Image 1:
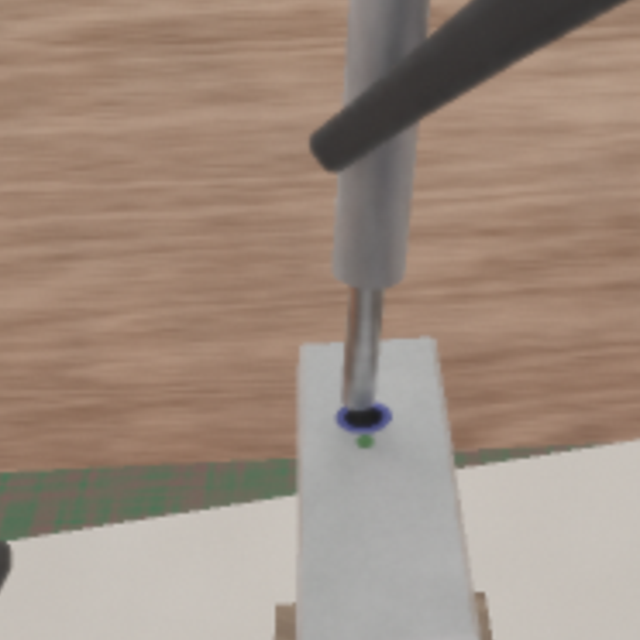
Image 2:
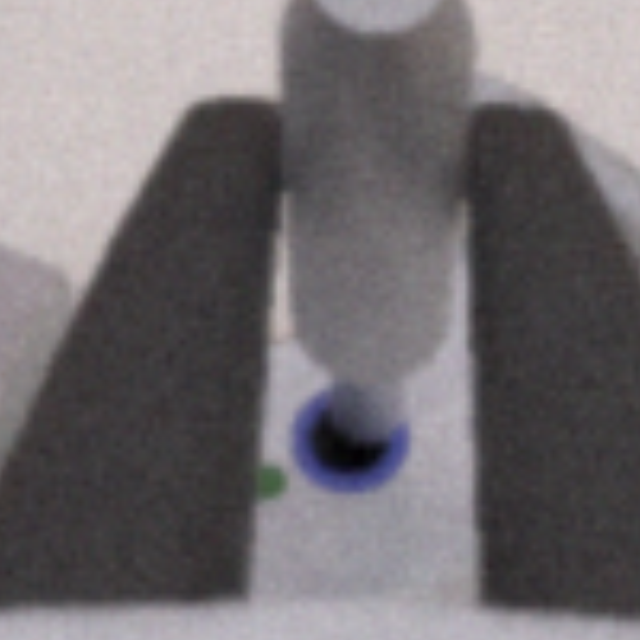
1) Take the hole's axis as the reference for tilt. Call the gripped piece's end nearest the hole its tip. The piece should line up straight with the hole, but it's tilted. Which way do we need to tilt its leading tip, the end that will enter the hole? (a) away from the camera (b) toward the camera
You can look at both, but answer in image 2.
b
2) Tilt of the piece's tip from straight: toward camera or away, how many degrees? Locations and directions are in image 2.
Away, 7°
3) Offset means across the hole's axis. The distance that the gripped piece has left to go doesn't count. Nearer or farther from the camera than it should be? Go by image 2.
farther
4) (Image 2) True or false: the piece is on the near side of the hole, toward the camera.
False
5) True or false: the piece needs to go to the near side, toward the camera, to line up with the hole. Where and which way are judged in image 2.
True
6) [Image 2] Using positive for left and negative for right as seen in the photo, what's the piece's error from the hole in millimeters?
-1.1 mm
